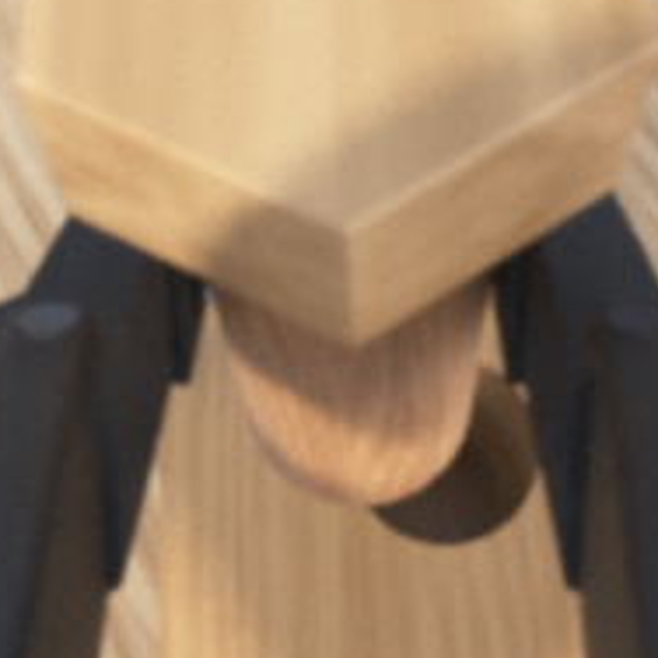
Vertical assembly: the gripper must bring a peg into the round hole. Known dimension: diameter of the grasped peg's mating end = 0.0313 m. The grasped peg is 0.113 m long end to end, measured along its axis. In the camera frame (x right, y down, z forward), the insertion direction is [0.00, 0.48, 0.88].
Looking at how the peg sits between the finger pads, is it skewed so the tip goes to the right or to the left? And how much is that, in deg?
right, 1°
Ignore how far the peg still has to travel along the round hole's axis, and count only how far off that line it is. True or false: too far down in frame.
True
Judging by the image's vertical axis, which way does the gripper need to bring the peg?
Up
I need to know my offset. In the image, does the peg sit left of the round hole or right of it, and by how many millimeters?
Left of it, 14 mm
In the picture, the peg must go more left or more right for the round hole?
More right
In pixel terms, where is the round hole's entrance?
(443, 446)
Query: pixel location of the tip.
(358, 396)
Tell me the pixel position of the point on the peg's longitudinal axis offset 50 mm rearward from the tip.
(350, 255)
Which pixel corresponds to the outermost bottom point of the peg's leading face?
(358, 494)
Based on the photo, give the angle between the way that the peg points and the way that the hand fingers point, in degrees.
50°
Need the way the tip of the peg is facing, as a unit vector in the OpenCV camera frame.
[0.01, 0.49, 0.87]
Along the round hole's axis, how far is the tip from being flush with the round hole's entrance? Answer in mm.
39 mm
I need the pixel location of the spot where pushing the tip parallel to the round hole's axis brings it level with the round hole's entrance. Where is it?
(359, 468)
